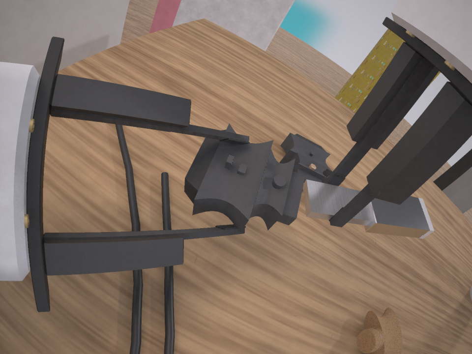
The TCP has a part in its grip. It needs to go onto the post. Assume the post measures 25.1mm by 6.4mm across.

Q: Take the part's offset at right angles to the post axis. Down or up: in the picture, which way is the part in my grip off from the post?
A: down
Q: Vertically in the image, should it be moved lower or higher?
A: Higher
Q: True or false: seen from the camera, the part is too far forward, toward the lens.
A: True
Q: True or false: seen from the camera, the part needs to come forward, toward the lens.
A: False
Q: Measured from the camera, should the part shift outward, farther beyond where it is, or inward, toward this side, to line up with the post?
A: Outward
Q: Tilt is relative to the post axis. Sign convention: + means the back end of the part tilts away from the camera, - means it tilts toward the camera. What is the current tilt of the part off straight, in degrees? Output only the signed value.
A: +8
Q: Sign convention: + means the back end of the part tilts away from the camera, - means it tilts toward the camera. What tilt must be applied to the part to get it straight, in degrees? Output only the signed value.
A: -8
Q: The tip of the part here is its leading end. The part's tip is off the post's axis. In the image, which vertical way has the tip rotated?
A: Down
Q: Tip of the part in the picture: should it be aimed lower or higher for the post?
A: higher
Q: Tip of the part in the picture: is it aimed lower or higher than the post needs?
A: lower
